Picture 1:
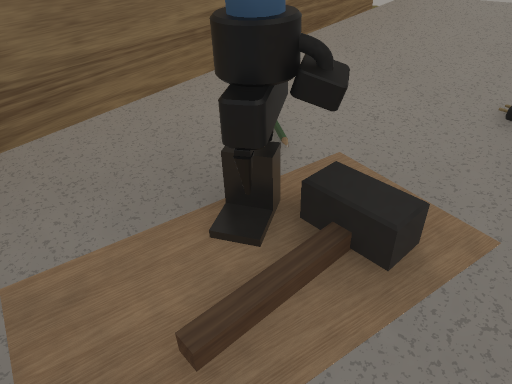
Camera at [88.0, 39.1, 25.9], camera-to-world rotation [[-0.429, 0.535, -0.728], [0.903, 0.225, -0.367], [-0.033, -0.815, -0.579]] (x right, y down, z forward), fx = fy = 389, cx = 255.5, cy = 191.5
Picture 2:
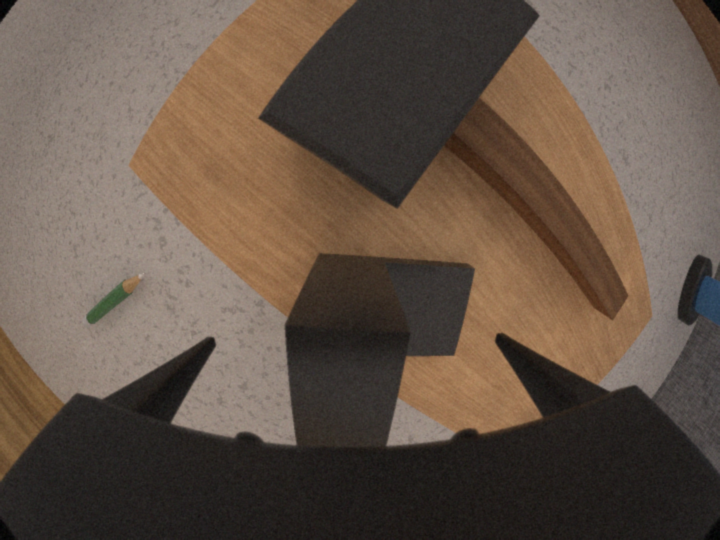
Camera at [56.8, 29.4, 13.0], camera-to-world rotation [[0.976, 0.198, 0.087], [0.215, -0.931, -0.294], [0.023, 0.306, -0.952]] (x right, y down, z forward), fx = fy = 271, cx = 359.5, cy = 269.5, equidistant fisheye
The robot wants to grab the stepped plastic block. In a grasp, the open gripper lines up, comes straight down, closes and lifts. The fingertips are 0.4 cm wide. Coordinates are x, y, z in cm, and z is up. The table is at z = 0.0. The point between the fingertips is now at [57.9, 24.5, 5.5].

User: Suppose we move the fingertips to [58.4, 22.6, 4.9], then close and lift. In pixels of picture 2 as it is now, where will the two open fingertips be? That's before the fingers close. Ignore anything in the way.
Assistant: [236, 374] and [481, 370]

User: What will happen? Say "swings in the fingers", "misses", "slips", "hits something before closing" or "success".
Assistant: success
